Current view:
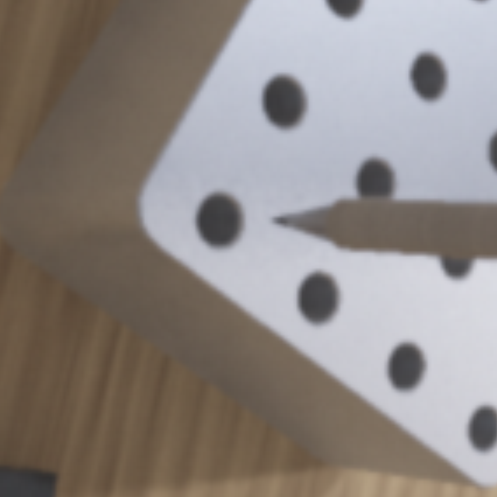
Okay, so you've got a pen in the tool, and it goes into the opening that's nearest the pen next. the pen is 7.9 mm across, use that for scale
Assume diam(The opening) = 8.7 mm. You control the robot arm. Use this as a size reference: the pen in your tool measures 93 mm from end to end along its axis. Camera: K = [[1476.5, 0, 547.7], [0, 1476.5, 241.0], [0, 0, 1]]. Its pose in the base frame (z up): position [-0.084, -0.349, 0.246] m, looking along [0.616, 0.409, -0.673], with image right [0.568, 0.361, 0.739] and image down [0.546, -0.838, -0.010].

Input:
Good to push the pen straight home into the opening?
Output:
Not yet. Swing the pen's tail end 2.9° toward the top of the picture, pivoting on its leading end. Move the pen 1 mm further from the camera. Then push it straight in.
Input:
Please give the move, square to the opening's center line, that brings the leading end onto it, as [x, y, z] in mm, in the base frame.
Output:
[0.4, 0.5, 0.0]
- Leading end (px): (273, 220)
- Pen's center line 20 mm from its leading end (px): (359, 224)
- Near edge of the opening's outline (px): (197, 221)
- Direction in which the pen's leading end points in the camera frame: [-0.75, -0.04, 0.66]
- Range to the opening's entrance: 24.6 cm
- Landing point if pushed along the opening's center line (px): (217, 222)
